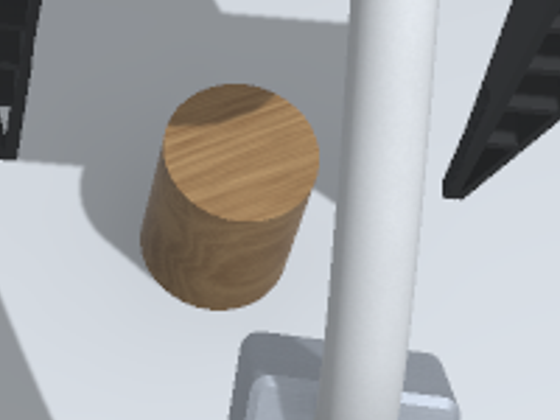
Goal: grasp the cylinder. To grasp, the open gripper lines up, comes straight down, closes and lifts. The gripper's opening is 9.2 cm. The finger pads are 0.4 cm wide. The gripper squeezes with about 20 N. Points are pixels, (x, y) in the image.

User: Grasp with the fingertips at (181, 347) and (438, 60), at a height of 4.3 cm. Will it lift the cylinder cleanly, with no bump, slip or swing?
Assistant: No
